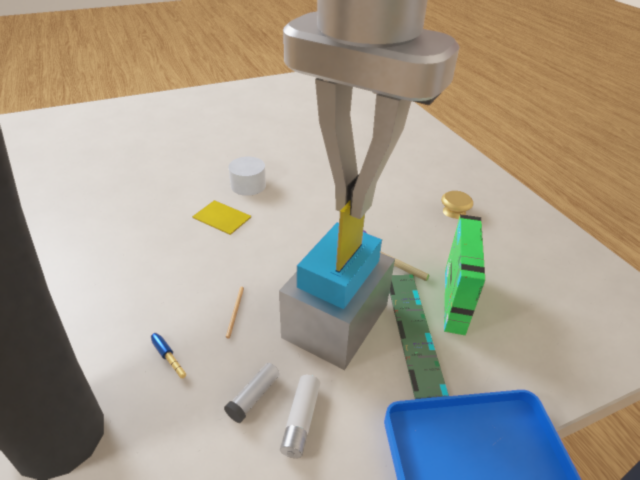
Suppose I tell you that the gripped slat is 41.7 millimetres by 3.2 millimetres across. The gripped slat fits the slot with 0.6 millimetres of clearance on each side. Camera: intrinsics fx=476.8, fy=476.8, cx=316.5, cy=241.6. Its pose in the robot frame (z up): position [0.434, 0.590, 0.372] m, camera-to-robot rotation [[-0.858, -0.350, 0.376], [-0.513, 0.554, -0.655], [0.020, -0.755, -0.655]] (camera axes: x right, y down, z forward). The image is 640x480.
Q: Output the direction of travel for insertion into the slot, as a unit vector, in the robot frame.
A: [0.00, 0.00, -1.00]
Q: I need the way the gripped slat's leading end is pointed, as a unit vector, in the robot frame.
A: [0.00, 0.00, -1.00]
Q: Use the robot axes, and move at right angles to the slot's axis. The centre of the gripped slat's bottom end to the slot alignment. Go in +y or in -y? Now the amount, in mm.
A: 0.1 mm -y
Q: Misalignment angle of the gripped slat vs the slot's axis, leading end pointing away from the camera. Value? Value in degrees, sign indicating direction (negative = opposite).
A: 0
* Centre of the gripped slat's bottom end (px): (349, 256)
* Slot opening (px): (349, 257)
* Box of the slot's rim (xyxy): [334, 242, 362, 273]
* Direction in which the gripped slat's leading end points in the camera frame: [-0.02, 0.75, 0.66]
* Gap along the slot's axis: 1.4 mm
